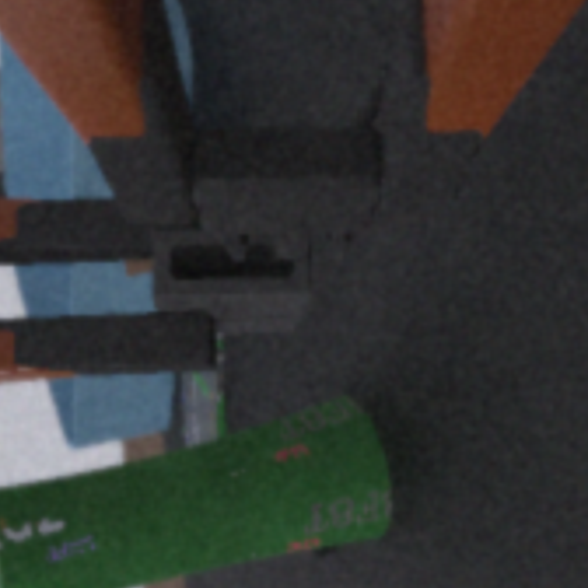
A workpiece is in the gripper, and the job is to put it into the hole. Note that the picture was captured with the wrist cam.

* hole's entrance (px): (232, 261)
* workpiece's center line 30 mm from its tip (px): (286, 182)
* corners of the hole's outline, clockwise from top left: (169, 245), (293, 243), (294, 277), (170, 279)
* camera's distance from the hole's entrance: 17.3 cm
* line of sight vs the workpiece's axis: 15°

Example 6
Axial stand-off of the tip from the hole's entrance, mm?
Can't tell exactly when looking along the axis: about 6 to 24 mm. A side view would settle it.
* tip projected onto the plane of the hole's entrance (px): (283, 259)

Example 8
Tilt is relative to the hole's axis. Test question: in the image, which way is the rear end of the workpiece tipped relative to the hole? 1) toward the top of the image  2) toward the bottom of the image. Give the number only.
1

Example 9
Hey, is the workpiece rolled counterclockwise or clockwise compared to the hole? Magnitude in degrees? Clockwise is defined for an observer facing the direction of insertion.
clockwise, 1°
